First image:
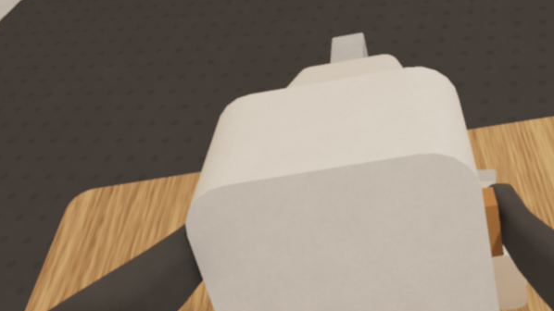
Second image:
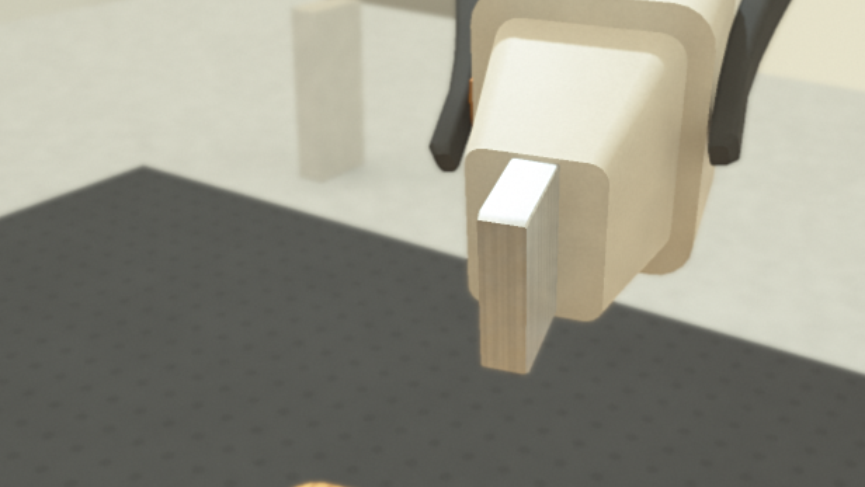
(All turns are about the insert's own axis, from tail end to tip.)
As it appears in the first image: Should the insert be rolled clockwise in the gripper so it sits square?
yes

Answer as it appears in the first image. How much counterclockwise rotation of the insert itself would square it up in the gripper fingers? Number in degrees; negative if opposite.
-10
